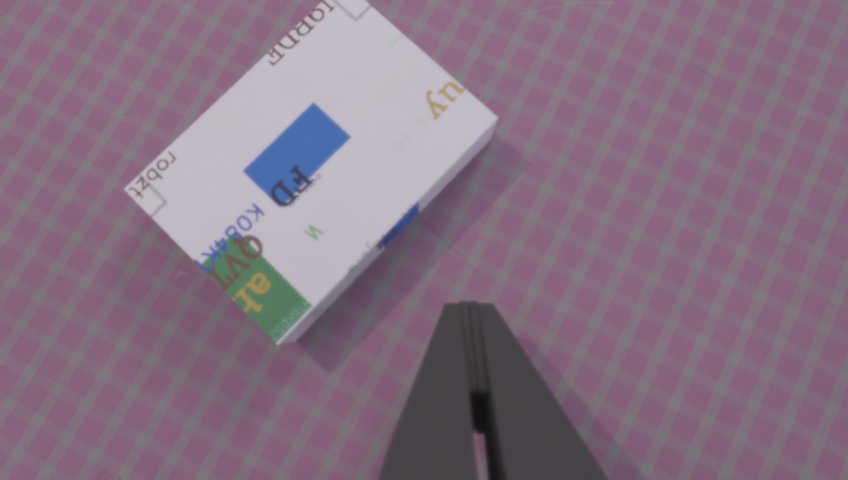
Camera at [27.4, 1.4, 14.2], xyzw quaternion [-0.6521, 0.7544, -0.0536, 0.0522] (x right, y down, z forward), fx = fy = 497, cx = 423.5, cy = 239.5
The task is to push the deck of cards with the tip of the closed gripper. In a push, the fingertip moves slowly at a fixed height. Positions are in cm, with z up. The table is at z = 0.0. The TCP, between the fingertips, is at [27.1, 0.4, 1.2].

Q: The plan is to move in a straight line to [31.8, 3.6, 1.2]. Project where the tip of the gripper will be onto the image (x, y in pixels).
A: [323, 165]

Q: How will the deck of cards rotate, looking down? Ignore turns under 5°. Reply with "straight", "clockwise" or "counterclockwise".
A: straight

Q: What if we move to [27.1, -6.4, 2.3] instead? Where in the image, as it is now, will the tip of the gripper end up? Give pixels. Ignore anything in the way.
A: [755, 279]
